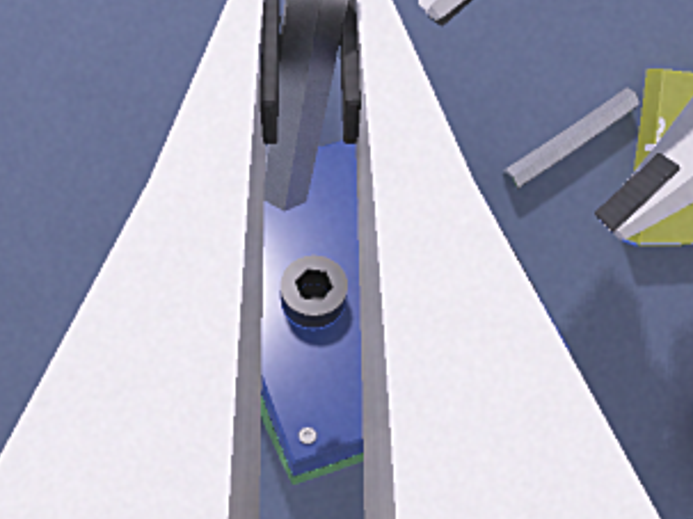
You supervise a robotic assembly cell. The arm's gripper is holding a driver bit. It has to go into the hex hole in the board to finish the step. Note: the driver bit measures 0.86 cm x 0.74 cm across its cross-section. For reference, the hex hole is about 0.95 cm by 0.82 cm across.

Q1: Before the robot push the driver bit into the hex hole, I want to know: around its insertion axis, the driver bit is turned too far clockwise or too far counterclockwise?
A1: Too far clockwise
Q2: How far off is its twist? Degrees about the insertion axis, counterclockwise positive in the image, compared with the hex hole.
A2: -20
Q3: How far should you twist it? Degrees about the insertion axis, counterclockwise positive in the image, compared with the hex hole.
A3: +20
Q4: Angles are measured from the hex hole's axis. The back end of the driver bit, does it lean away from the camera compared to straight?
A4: Yes
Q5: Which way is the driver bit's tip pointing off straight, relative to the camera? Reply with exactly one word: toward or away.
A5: toward
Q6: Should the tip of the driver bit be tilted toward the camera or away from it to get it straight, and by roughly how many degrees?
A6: Away from the camera, 2°
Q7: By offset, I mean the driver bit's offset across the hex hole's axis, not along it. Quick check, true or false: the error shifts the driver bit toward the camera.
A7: True
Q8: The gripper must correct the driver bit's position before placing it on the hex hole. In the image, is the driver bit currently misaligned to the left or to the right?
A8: To the left
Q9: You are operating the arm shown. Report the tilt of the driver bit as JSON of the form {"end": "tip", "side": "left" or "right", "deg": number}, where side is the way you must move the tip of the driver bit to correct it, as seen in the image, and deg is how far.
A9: {"end": "tip", "side": "right", "deg": 5}
